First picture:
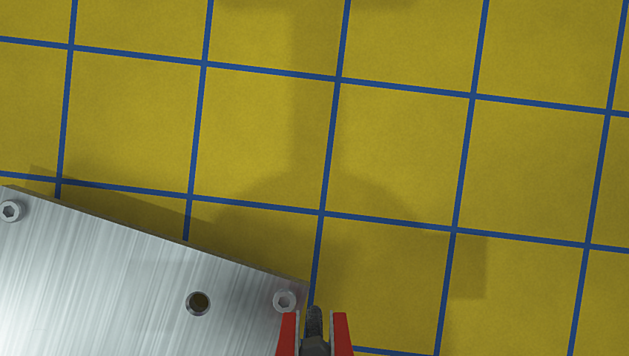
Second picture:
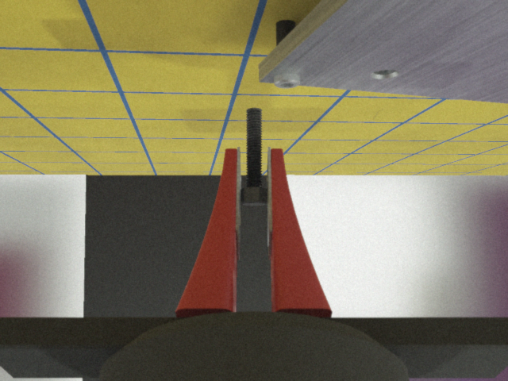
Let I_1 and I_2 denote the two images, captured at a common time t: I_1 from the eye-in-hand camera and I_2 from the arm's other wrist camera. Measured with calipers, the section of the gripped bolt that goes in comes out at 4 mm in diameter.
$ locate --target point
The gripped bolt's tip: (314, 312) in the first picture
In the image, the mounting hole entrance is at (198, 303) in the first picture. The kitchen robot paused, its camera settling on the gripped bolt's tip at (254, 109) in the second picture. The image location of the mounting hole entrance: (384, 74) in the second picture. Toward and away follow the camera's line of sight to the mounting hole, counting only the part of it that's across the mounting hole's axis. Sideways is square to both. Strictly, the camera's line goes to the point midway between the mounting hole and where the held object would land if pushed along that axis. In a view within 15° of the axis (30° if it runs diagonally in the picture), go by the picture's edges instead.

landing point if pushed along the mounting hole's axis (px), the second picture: (253, 77)

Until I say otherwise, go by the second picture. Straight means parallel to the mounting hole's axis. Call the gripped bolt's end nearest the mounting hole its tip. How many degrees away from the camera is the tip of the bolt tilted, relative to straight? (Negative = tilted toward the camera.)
2°

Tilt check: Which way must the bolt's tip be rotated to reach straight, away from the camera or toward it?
The tip must be rotated 2° toward the camera.

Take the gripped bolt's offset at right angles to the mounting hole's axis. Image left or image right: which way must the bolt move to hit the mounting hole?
Image right

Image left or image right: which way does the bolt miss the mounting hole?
Image left

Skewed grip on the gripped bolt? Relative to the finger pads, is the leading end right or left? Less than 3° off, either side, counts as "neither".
neither
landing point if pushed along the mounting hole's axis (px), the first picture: (314, 301)
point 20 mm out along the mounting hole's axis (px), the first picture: (172, 334)
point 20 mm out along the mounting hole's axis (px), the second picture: (388, 154)
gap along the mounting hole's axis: 8 mm
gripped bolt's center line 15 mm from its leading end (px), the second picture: (254, 169)

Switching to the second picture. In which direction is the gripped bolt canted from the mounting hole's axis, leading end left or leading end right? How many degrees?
1° right
